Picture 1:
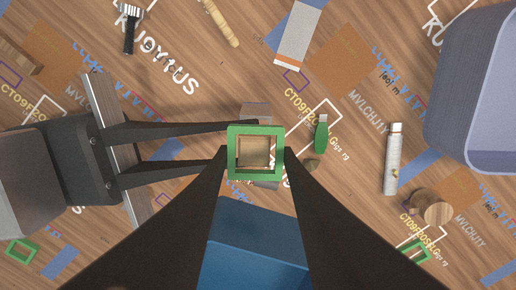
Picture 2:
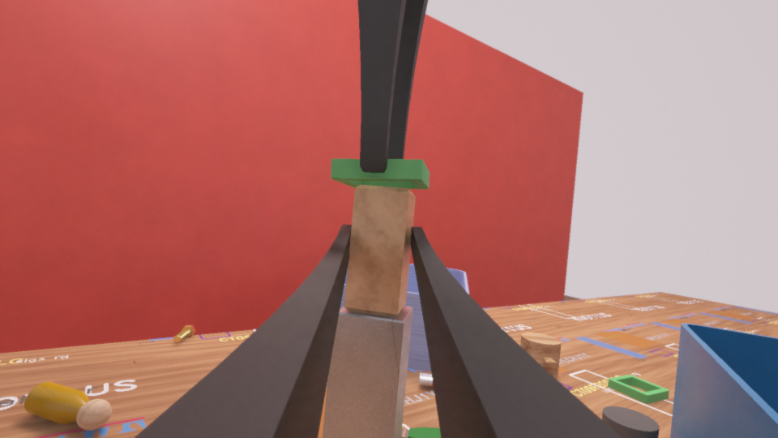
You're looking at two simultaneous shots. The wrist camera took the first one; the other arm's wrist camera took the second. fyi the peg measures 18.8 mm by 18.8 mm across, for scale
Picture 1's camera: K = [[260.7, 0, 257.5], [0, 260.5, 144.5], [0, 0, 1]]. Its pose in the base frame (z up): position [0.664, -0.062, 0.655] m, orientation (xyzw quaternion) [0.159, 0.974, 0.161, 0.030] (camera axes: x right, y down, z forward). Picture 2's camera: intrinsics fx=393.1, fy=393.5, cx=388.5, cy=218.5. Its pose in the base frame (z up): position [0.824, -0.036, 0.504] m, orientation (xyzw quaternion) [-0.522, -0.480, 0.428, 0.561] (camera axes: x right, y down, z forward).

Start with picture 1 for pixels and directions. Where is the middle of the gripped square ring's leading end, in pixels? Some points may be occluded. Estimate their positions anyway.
[255, 150]
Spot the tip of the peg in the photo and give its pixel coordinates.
[254, 152]
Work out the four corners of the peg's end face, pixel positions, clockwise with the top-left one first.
[240, 139], [268, 140], [267, 165], [240, 164]
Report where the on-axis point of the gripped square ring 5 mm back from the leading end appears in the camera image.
[255, 153]
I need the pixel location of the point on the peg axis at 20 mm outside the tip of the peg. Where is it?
[253, 166]
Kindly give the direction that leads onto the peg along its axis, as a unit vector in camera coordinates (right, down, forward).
[0.00, -0.32, 0.95]
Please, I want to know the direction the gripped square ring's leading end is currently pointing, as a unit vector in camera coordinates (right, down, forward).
[-0.01, -0.27, 0.96]
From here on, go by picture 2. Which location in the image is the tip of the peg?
[387, 188]
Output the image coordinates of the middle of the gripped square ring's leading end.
[383, 184]
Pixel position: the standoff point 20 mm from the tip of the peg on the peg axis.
[392, 133]
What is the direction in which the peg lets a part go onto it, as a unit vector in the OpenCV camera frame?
[-0.09, 1.00, 0.00]
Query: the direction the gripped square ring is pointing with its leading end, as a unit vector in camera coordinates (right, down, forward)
[-0.04, 1.00, -0.02]
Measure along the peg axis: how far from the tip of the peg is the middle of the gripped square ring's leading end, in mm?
1.4 mm
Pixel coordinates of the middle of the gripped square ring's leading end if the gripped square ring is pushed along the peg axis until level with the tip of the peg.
[383, 188]
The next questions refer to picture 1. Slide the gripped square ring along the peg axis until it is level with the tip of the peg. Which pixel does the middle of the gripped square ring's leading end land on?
[255, 150]
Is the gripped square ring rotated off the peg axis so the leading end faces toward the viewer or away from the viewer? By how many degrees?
3 deg away
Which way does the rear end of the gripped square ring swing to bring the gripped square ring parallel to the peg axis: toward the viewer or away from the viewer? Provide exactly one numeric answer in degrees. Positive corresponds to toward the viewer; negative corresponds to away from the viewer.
-3
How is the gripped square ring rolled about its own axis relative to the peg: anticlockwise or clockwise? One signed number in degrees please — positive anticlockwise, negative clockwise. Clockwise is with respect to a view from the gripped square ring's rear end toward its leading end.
0
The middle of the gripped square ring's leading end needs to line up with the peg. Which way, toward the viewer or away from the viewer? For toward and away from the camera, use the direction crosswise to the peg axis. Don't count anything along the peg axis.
Away
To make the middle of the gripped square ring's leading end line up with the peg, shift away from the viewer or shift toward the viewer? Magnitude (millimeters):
1.7 mm away
